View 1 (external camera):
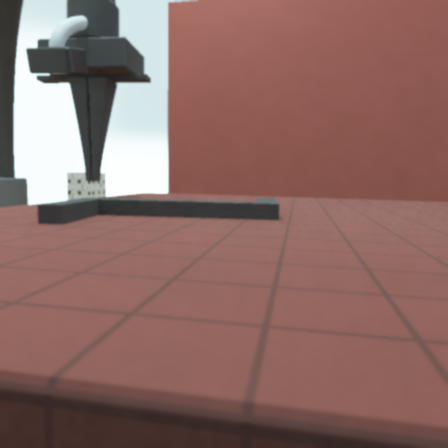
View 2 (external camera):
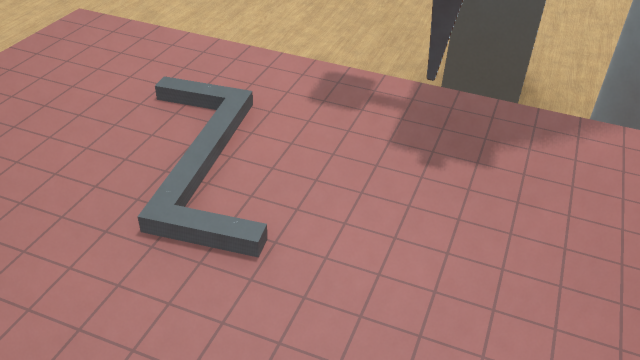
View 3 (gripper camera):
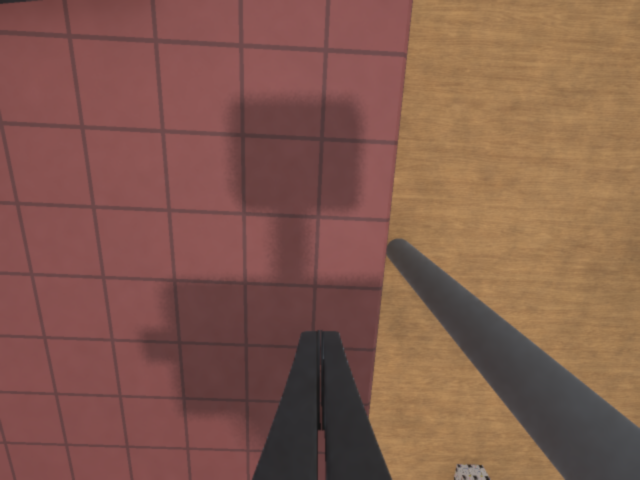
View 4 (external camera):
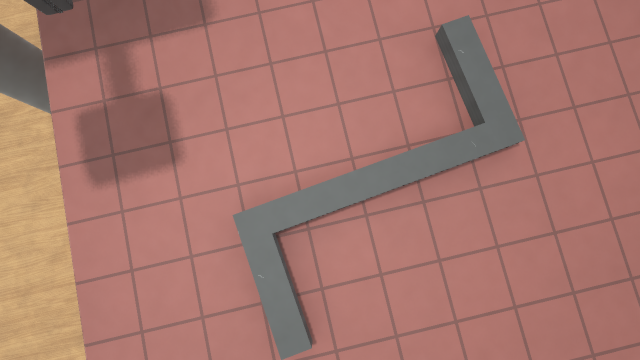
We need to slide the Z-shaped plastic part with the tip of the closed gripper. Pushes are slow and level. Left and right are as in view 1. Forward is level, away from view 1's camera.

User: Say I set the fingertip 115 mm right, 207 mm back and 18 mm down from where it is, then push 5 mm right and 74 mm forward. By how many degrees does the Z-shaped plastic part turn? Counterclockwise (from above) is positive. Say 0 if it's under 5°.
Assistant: 0
